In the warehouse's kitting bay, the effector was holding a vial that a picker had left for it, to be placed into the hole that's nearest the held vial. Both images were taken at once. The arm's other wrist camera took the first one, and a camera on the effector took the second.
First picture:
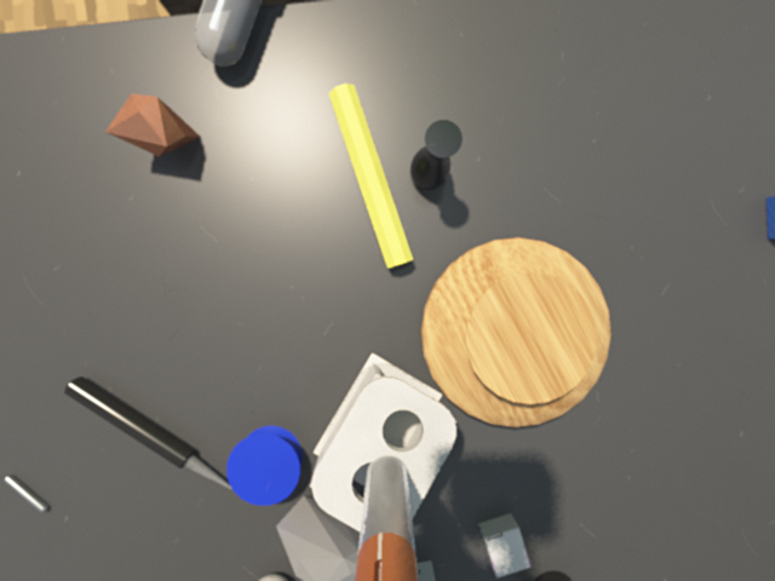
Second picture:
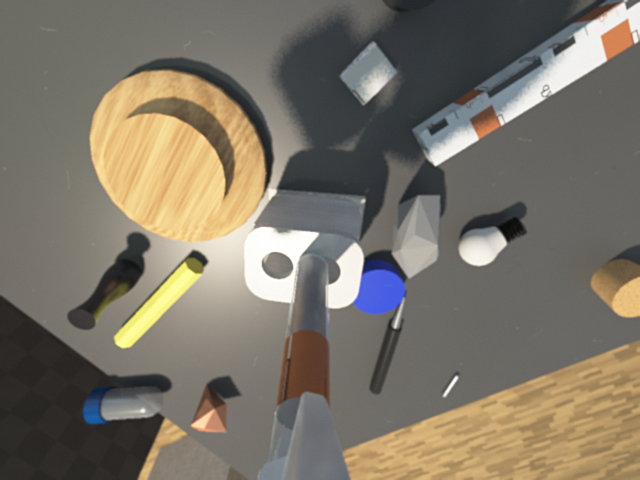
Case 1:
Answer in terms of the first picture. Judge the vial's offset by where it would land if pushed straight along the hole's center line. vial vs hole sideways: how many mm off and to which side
7 mm, right
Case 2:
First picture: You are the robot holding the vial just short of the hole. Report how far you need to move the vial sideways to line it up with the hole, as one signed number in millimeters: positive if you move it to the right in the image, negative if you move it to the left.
-7 mm
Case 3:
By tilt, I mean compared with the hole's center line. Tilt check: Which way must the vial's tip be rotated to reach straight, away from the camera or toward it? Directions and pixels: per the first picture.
The tip must be rotated 3° away from the camera.
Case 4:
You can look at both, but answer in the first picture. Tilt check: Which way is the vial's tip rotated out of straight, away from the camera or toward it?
The tip is rotated 3° toward the camera.
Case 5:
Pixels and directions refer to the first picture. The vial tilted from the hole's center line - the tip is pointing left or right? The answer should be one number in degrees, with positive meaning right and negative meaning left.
5
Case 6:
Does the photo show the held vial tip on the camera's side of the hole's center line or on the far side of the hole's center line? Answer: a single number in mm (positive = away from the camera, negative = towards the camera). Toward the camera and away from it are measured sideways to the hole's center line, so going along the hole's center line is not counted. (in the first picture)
-3
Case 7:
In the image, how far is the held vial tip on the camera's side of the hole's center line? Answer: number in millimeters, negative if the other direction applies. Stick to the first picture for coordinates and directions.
3
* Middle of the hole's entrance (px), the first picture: (372, 483)
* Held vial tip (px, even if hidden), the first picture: (386, 474)
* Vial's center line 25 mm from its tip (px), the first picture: (386, 505)
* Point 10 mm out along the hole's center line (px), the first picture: (373, 493)
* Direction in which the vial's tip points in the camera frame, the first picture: [0.00, 0.00, 1.00]
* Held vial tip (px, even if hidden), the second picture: (312, 265)
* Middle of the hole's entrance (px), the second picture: (324, 271)
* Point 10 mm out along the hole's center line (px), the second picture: (322, 281)
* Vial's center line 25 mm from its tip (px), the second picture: (310, 295)
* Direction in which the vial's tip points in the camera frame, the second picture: [0.01, -0.49, 0.87]
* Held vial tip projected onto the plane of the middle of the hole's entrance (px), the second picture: (312, 265)
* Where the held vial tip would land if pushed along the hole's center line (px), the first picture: (386, 473)
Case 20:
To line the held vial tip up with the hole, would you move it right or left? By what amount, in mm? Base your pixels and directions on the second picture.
7 mm right
